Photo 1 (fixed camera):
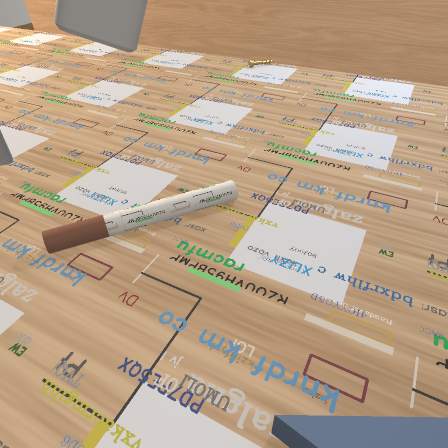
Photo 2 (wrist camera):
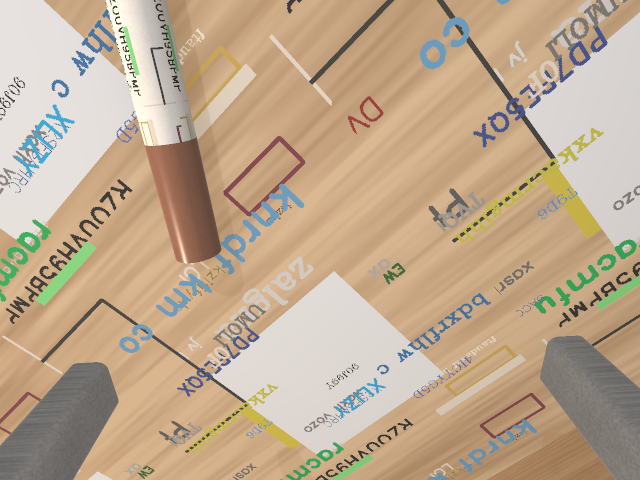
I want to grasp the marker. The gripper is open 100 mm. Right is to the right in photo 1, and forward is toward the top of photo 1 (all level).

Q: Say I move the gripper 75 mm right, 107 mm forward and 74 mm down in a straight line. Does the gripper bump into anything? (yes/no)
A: yes
